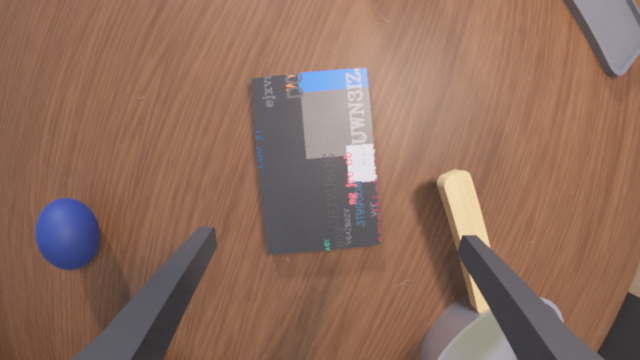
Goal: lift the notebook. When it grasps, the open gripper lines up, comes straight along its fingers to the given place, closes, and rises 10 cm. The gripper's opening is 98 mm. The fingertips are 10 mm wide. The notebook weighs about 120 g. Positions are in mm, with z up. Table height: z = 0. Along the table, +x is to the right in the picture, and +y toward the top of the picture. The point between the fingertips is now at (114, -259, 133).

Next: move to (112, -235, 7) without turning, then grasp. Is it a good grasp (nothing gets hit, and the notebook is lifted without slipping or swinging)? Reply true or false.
false

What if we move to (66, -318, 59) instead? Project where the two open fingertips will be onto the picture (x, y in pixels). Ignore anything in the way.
(191, 286) and (333, 297)

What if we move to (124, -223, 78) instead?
(262, 144) and (437, 152)

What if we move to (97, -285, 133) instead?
(183, 290) and (415, 302)

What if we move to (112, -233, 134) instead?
(205, 168) and (460, 178)
